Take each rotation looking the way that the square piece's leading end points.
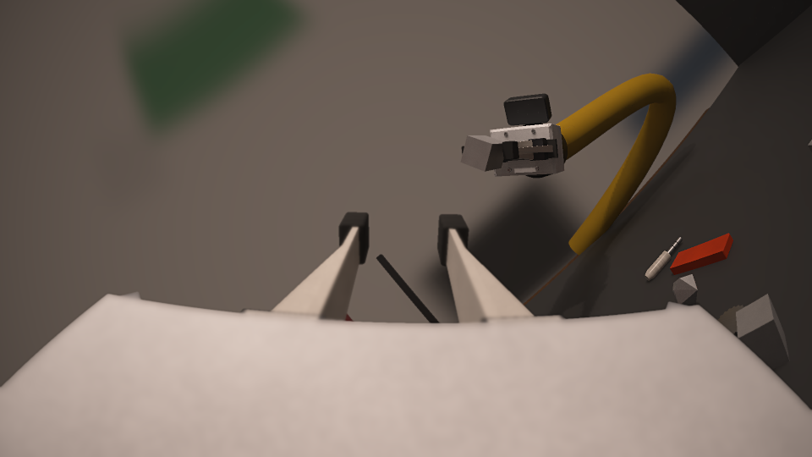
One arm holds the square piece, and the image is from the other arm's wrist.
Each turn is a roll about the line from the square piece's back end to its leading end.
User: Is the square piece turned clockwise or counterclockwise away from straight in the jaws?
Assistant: Counterclockwise
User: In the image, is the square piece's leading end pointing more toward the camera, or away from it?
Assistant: Toward
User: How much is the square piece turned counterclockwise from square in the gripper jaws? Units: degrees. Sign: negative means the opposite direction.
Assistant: 23
